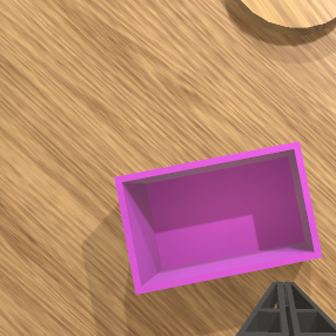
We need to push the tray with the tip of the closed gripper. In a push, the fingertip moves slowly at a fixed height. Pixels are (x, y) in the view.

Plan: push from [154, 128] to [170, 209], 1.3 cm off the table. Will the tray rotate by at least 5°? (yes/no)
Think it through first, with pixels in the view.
In the view, it goes mostly down.
The center of mass is at [223, 214].
The push's line passes left of the center of mass.
Pushing down, left of the center of mass, turns it counterclockwise.
Answer: yes
